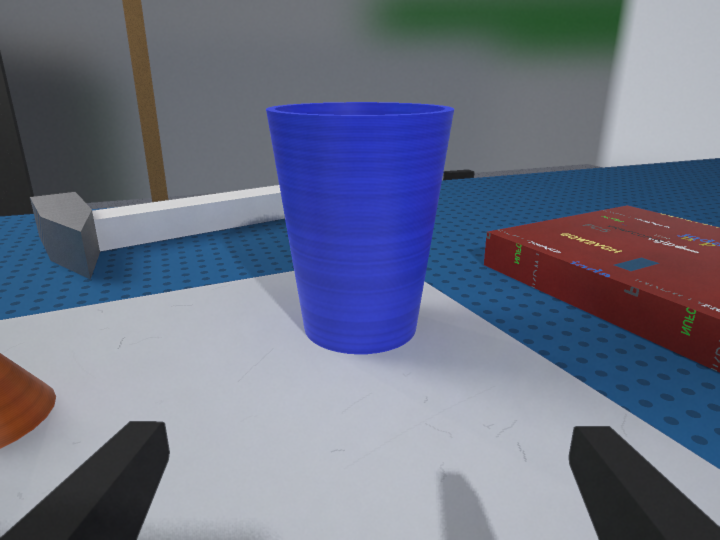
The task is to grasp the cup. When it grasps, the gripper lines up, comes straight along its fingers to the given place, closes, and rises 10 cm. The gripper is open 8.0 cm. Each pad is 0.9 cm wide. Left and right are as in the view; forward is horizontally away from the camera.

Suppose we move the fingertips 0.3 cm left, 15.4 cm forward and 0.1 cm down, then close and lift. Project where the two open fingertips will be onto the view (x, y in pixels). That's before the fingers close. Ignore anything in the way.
(273, 226) and (442, 226)

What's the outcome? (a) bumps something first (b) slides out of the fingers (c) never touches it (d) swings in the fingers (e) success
e
